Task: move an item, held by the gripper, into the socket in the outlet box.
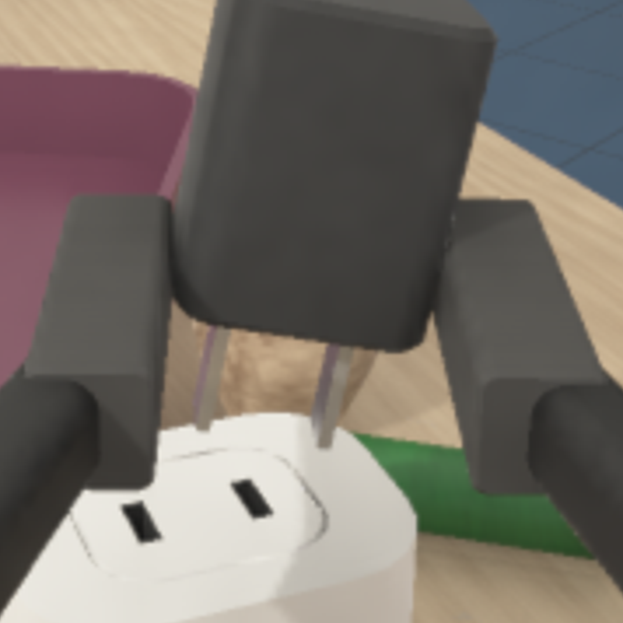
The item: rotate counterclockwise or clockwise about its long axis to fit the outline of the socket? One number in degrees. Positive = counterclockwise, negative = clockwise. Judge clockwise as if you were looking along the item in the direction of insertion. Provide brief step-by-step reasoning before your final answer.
Across its tip, its midline runs from [193, 418] to [326, 438]
Matched to the socket, that would run from [197, 428] to [320, 427]
So it's rolled about 17° clockwise
Answer: +17
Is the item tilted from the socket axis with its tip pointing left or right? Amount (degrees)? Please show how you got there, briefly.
Tip at [260, 428]
30 mm back along its center line: [319, 159]
If it were straight, that would be at [264, 162]
The difference has a component of 55.8 px right
At about 10.12 px/mm, that's 55.8 / 10.12 = 5.5 mm
Its top leans asin(5.5 / 30) = 11° that way, so its tip points left
Answer: Left, 11°
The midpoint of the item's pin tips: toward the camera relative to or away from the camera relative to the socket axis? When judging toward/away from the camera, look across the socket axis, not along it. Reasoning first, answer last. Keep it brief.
Tip at [260, 428], socket at [197, 510]
Gap along the axis ≈ 11.9 mm
Pushed straight in, it lands at [258, 525]
Its miss has a component of 14.6 px toward the camera
Scale that way ≈ 5.5 px/mm
Offset = 14.6 / 5.5 = 2.7 mm
Answer: Toward
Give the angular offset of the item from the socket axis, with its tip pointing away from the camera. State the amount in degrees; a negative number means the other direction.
-5
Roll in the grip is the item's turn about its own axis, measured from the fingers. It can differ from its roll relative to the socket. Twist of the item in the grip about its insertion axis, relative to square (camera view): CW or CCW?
CCW
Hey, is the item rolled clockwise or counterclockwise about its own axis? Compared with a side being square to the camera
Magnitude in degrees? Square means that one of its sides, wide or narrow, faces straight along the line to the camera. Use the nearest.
Counterclockwise, 10°
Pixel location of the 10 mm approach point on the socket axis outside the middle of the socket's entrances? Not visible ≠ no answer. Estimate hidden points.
[197, 430]
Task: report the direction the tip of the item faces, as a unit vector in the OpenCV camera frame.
[-0.19, 0.95, 0.26]
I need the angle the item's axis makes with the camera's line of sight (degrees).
63°
